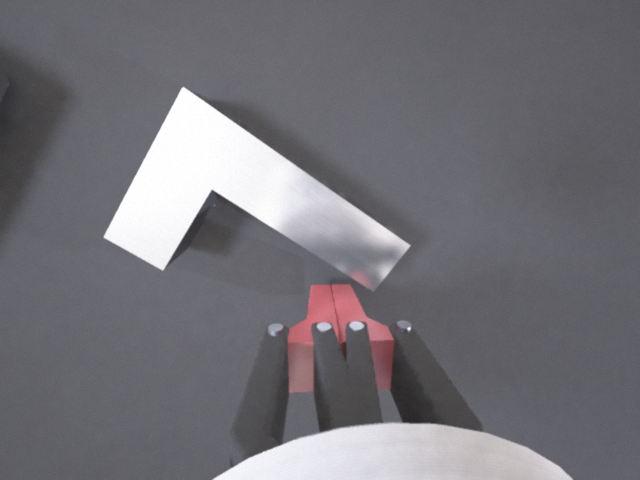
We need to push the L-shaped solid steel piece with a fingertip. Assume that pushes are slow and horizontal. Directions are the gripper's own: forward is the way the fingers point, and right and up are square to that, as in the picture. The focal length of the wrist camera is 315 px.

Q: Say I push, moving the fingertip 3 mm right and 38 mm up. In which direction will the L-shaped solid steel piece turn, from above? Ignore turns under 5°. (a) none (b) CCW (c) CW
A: b

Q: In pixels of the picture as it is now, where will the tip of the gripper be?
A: (338, 218)

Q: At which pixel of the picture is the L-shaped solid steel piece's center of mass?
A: (257, 198)

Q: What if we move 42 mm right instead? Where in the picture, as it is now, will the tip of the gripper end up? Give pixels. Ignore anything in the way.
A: (425, 302)
